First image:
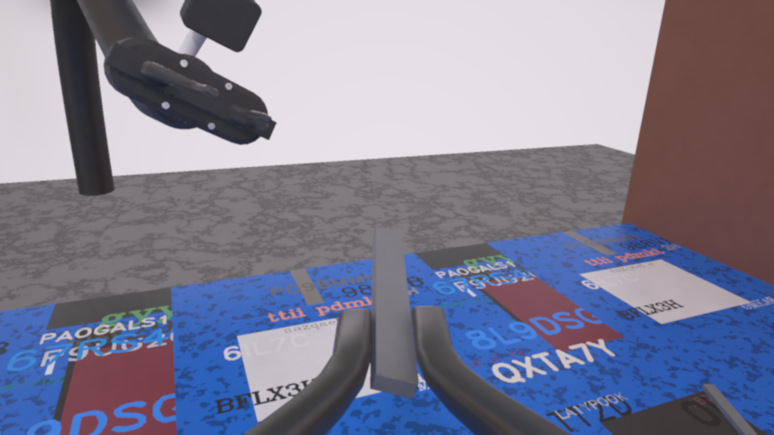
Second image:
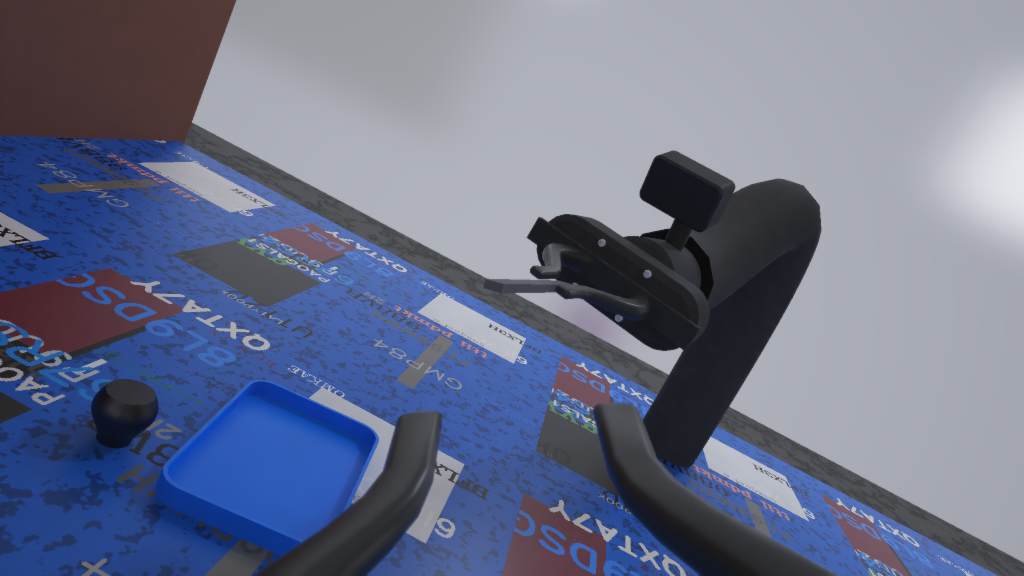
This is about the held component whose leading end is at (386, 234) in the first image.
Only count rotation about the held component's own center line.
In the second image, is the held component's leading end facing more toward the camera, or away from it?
toward
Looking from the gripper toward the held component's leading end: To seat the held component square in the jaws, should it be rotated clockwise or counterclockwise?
counterclockwise
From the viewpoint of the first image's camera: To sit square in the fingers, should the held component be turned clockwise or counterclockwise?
counterclockwise
